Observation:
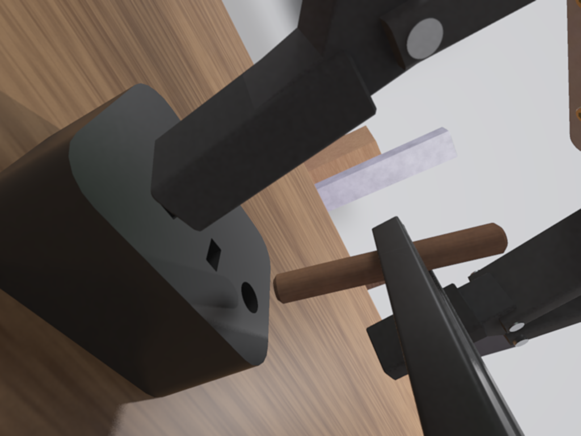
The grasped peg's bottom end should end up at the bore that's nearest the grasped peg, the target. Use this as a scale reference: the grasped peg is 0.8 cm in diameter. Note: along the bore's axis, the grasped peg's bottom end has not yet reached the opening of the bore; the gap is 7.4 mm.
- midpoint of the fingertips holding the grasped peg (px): [399, 242]
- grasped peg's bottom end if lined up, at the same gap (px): [274, 288]
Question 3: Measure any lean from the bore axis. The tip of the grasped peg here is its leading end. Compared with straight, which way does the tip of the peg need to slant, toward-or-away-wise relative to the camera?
Away from the camera
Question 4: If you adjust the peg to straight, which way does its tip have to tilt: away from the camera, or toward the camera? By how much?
Away from the camera, 8.4 degrees
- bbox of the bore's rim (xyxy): [241, 281, 258, 313]
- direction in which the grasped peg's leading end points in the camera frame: [-0.96, 0.25, 0.12]
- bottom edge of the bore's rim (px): [255, 313]
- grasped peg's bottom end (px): [276, 289]
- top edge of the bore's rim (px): [244, 281]
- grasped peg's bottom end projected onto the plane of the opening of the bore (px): [252, 299]
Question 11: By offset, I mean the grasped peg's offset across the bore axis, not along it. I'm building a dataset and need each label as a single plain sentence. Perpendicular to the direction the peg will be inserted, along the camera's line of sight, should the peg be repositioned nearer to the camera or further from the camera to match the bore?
It should be repositioned nearer to the camera.
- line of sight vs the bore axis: 65.5 degrees
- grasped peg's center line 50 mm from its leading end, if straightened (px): [466, 217]
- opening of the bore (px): [249, 297]
